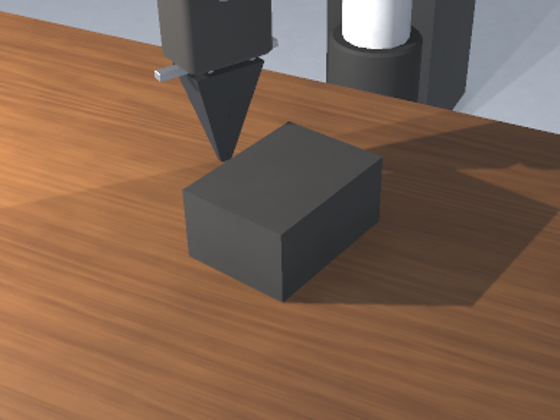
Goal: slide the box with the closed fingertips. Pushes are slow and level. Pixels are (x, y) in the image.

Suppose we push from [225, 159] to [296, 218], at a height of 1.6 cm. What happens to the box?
It slides, and turns clockwise by about 20° (seen from above).
